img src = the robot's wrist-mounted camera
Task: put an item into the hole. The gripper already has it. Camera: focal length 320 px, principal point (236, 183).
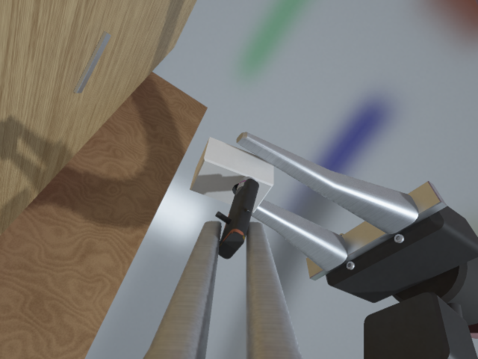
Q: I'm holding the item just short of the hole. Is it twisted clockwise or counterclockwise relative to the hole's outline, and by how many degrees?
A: Clockwise, 9 degrees.

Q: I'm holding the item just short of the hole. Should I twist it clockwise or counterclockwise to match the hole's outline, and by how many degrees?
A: Counterclockwise, 9 degrees.

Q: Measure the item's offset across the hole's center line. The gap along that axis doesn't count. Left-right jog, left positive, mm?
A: 2.2 mm

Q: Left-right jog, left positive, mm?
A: 2.2 mm

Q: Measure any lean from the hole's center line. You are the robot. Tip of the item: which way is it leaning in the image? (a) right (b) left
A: a

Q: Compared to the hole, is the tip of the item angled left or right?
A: Right.

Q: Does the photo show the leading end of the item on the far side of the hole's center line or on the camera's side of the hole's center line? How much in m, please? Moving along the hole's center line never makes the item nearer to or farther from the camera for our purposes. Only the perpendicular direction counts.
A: 0.0059 m to the camera's side

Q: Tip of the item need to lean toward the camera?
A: Yes
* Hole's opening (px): (242, 190)
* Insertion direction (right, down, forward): [0.09, -0.67, 0.74]
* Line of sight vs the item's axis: 27°
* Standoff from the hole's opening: 0.0023 m
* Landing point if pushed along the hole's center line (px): (248, 181)
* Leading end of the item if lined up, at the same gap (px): (242, 194)
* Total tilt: 17°
